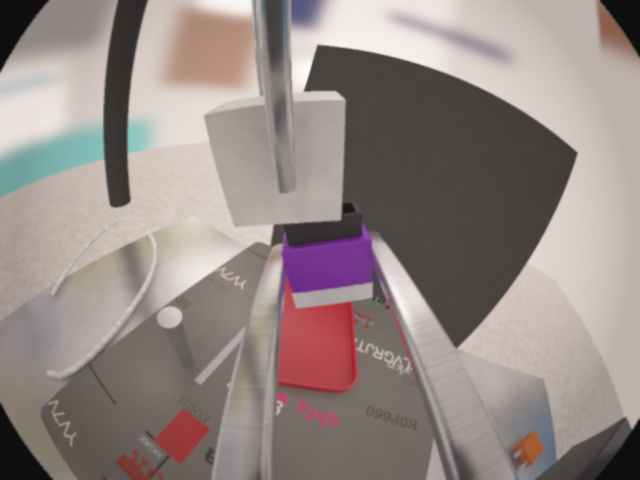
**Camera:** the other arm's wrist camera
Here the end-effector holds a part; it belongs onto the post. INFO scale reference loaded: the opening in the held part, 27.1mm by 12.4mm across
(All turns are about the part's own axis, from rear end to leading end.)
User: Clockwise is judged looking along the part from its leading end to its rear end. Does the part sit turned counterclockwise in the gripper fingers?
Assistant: Yes

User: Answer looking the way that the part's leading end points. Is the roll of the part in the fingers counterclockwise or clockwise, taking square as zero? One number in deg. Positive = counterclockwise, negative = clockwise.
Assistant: -13

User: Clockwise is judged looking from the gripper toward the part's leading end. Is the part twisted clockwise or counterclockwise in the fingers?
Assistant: Clockwise
